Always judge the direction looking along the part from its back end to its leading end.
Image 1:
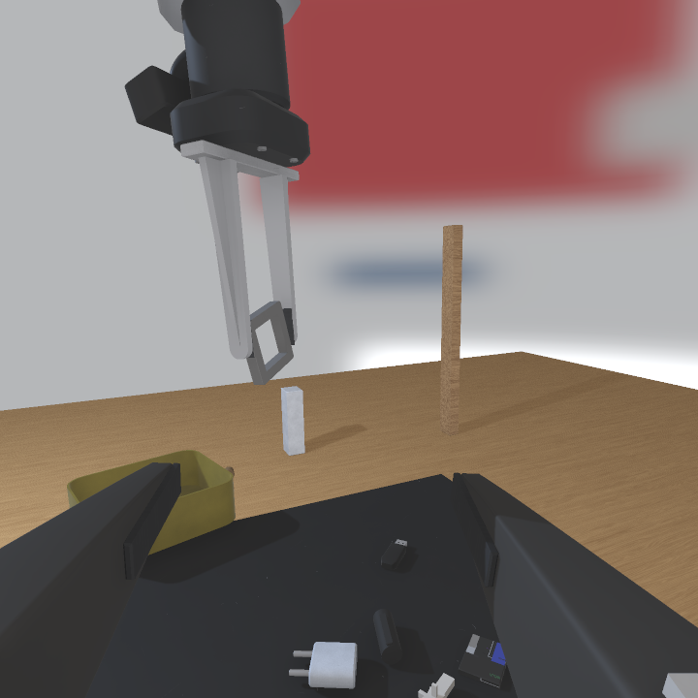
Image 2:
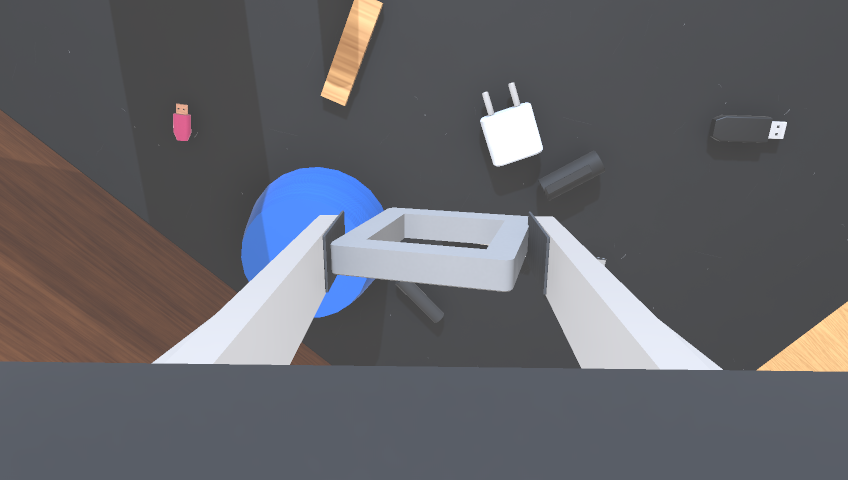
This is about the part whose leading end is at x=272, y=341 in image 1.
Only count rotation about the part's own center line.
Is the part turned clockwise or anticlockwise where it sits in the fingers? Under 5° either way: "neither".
clockwise
